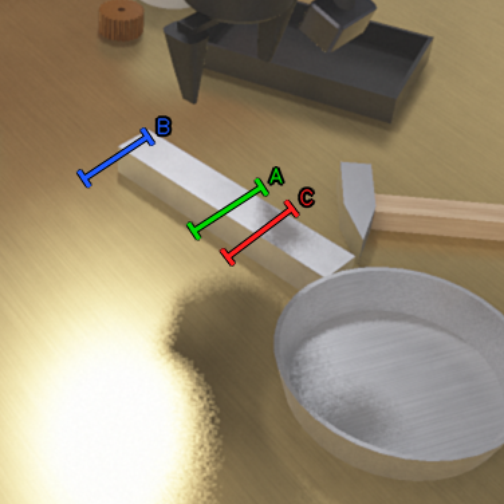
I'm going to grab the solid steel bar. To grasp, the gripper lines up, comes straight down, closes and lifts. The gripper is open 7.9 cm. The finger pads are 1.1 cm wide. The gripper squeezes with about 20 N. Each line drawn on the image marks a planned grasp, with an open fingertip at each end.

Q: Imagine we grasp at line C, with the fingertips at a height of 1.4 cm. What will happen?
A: It swings in the fingers, since they grip too far from its center of mass.
